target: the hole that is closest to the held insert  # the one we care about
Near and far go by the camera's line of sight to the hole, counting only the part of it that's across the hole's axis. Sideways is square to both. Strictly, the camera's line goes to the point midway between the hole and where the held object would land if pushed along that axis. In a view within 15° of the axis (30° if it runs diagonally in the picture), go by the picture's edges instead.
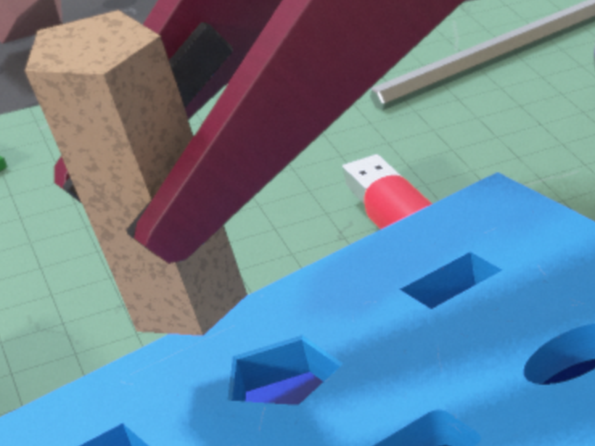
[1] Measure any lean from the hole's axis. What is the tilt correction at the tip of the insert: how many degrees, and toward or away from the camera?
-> 4° toward the camera
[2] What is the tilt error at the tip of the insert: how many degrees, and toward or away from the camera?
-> 4° away from the camera
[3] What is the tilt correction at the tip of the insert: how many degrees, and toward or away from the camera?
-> 4° toward the camera
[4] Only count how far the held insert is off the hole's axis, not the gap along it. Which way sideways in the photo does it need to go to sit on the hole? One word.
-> right
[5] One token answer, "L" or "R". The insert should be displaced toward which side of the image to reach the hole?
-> R
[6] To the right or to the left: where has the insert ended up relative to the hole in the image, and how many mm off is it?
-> To the left, 9.3 mm
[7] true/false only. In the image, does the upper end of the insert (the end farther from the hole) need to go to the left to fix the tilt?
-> false
